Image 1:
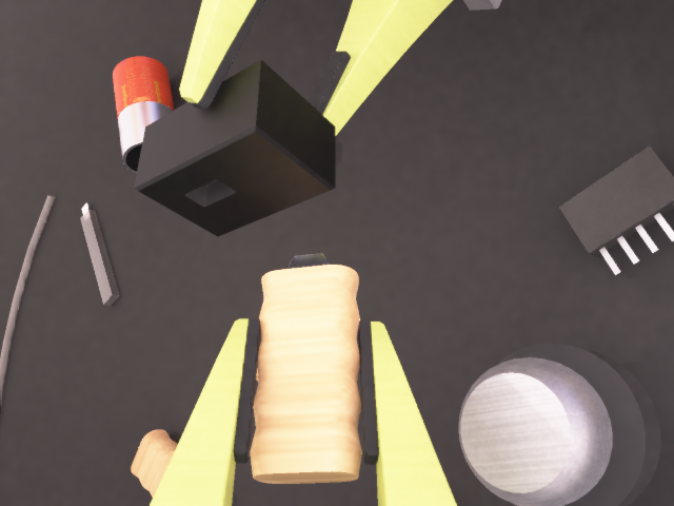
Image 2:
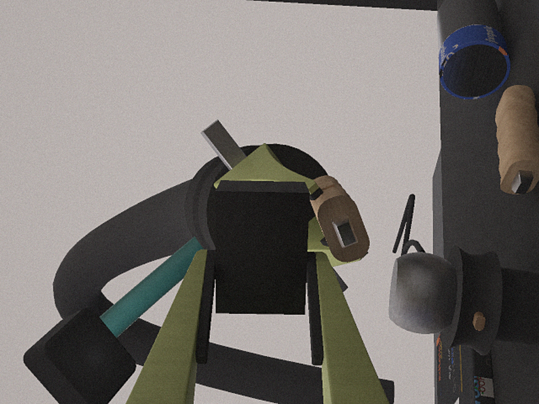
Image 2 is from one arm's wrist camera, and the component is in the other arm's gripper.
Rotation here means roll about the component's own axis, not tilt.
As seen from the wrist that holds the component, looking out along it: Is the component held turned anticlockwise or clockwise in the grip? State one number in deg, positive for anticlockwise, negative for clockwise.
+15
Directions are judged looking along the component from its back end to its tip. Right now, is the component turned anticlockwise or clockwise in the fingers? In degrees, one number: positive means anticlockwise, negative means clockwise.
+15
